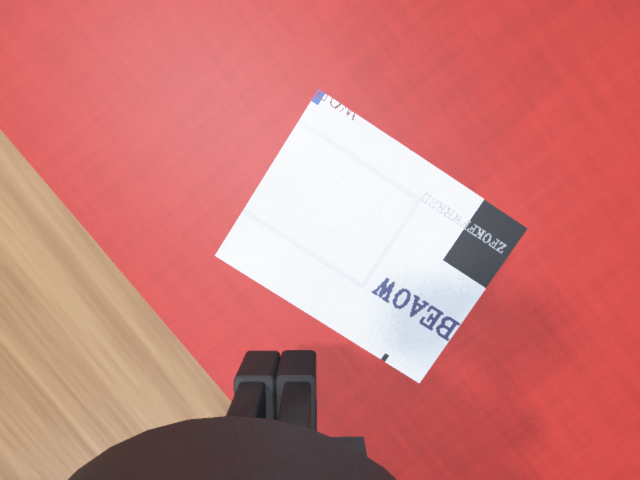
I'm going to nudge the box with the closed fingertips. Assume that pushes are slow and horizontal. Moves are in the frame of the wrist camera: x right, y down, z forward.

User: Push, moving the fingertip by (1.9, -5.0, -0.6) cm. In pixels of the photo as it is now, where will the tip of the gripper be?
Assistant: (345, 226)

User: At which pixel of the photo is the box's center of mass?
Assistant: (359, 231)

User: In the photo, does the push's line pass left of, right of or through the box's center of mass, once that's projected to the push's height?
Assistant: Left of it

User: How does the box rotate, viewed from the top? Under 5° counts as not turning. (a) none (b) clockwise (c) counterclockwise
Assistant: b
